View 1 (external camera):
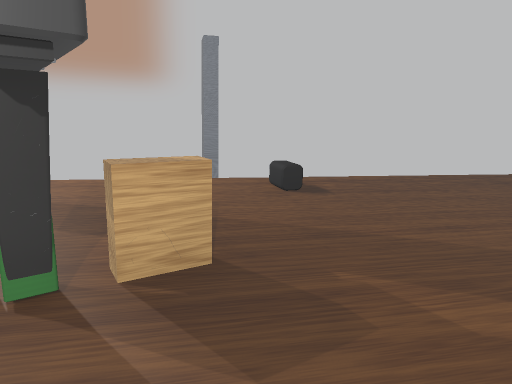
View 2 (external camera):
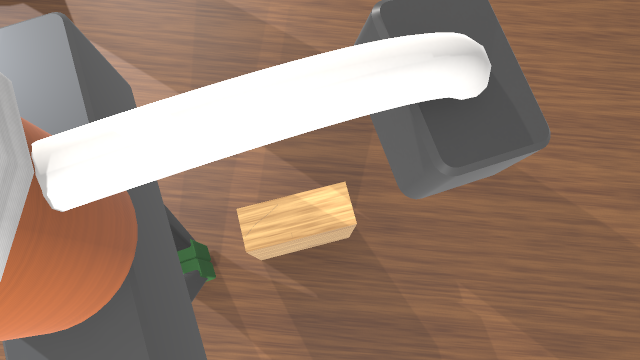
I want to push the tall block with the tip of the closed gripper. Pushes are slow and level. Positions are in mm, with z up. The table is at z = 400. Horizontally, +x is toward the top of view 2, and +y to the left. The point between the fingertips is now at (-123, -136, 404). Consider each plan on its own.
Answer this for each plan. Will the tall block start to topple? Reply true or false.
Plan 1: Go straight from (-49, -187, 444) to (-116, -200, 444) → true
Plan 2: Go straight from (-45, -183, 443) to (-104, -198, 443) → true
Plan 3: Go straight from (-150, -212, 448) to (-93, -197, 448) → true
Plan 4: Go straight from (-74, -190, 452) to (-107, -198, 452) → true
